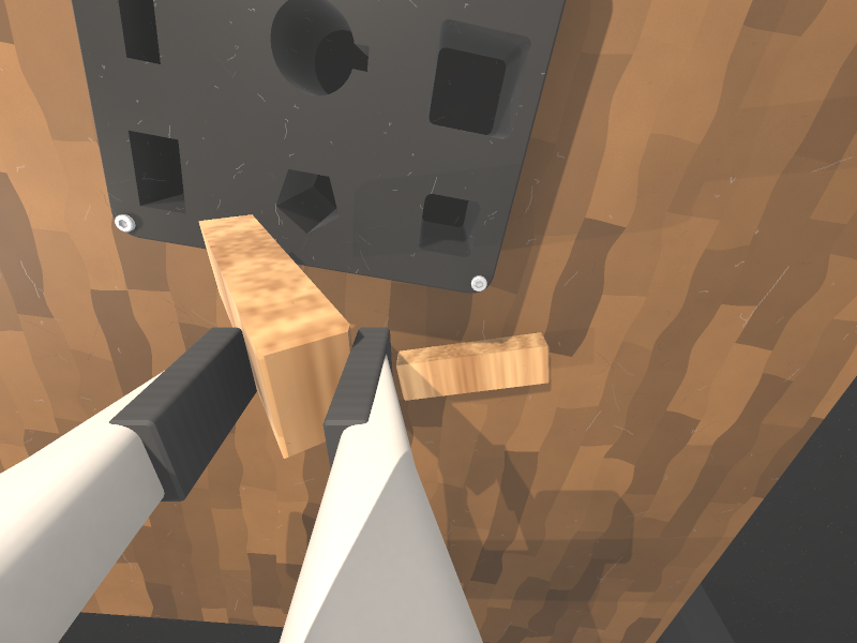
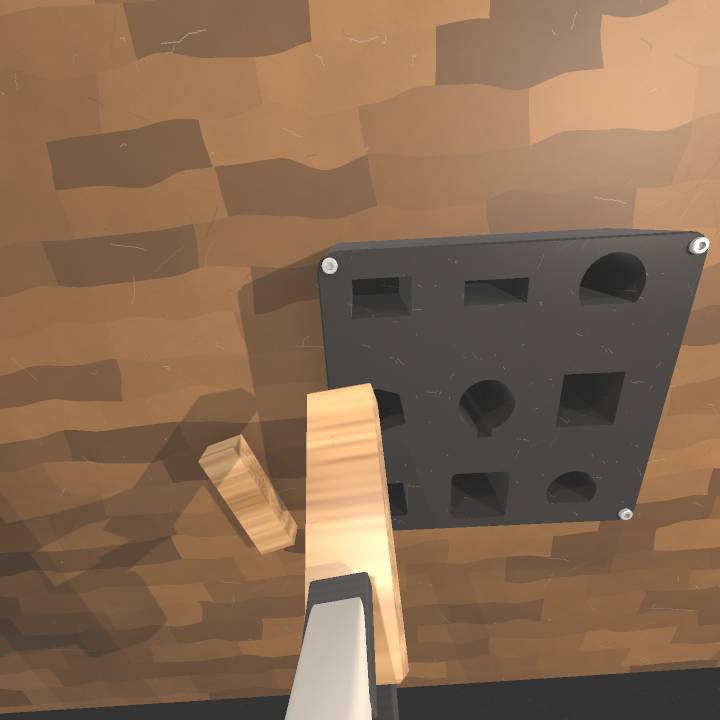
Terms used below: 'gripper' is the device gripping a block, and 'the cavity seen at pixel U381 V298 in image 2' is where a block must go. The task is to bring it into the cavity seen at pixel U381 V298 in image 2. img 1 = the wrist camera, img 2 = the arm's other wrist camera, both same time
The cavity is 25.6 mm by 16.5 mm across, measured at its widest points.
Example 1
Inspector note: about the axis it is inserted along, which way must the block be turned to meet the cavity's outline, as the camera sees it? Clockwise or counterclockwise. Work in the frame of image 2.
clockwise

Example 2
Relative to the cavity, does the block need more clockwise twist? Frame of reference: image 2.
Yes.

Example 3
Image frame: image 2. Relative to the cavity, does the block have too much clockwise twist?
No.

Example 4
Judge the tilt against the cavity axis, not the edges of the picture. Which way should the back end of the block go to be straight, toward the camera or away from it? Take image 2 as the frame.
Toward the camera, by 33°.

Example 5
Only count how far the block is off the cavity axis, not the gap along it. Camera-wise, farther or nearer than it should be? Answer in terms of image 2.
Farther

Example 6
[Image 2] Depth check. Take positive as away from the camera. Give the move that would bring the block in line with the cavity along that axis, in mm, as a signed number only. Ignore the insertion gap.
-34.9

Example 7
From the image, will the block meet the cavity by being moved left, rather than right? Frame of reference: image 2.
No

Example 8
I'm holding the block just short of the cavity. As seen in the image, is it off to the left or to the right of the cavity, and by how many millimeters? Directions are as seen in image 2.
To the left, 17.2 mm

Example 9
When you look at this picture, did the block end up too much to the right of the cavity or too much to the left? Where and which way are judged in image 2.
left

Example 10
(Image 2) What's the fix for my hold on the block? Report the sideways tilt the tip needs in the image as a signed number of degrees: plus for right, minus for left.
2°

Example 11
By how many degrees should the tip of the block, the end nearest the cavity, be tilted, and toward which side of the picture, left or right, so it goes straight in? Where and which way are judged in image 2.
2° to the right
